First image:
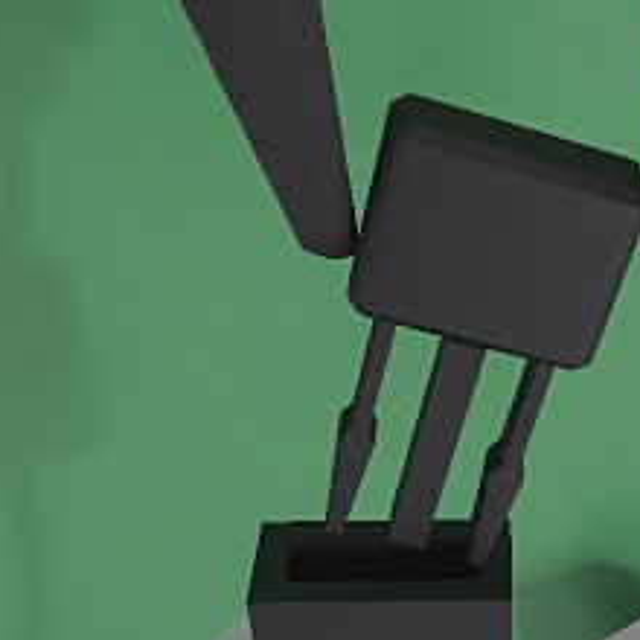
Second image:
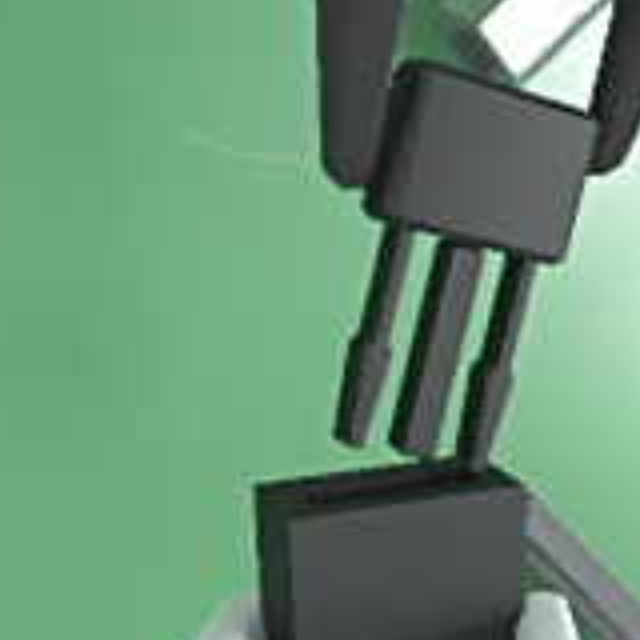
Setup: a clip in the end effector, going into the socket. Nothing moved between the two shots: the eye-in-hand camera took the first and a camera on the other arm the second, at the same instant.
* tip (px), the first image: [405, 533]
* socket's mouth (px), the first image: [382, 559]
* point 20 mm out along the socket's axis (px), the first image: [366, 378]
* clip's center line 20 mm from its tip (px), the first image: [460, 352]
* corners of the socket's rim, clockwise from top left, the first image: [289, 540], [479, 537], [479, 579], [282, 581]
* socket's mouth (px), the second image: [388, 484]
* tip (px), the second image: [408, 453]
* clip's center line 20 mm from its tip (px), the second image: [456, 266]
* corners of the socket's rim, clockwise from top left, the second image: [290, 488], [460, 463], [485, 480], [310, 506]
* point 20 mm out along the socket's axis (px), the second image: [382, 294]
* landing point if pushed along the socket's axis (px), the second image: [409, 480]
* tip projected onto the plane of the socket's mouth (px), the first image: [407, 557]
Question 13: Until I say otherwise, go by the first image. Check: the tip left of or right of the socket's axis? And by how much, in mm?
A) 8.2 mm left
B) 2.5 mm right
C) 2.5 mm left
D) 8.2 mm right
B
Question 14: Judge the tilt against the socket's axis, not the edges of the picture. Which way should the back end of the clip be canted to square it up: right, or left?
It should be canted left.
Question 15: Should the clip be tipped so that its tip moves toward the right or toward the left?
Its tip should move toward the right.
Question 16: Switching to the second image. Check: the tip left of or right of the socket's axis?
right
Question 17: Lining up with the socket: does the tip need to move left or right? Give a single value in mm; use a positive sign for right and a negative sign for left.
-2.2
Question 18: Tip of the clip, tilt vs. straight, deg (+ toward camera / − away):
7.2°
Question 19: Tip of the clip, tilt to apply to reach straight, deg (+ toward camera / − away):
-7.2°
